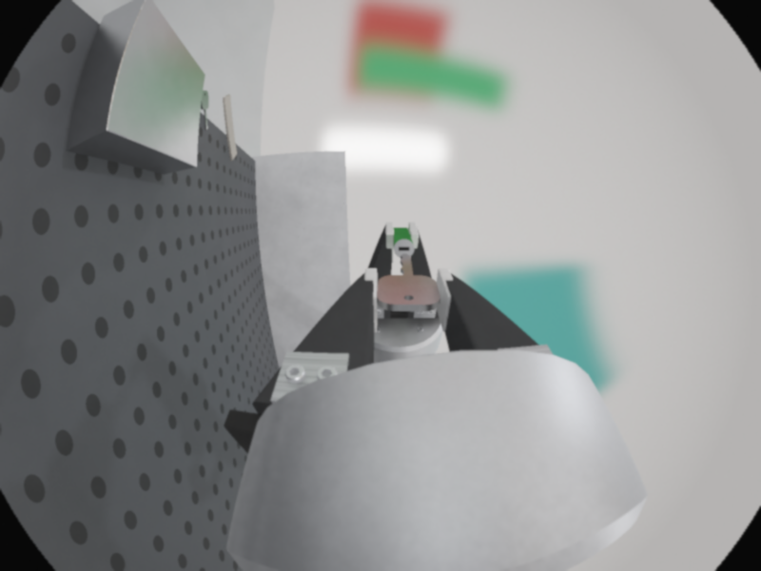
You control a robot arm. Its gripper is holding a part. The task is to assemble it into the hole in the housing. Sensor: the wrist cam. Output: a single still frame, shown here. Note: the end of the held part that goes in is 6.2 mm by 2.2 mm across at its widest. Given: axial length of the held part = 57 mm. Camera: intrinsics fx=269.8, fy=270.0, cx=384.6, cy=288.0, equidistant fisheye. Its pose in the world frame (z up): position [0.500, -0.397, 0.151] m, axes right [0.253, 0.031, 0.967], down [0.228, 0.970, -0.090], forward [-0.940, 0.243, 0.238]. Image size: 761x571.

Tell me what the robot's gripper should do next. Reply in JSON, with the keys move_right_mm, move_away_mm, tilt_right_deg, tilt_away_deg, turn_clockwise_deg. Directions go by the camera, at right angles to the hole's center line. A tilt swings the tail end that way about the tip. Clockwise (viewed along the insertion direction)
{"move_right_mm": 0.5, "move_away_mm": -2.2, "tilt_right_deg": 3, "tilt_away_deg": -1, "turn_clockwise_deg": 0}
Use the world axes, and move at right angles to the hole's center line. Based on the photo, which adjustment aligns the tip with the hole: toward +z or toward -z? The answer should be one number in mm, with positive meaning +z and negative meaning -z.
-0.1
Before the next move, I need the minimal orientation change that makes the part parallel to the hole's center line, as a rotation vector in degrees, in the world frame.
[0, -3, -1]
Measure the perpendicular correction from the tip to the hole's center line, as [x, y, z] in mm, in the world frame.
[0.5, -2.2, -0.1]
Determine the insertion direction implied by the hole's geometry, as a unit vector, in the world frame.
[-0.94, -0.22, 0.24]
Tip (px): (404, 255)
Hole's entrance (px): (404, 248)
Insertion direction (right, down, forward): [-0.01, -0.45, 0.89]
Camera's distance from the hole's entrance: 16.2 cm
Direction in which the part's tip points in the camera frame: [0.03, -0.47, 0.88]
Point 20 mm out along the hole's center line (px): (407, 261)
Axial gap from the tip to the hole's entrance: 5.4 mm
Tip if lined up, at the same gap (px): (404, 251)
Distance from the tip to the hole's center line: 2.2 mm
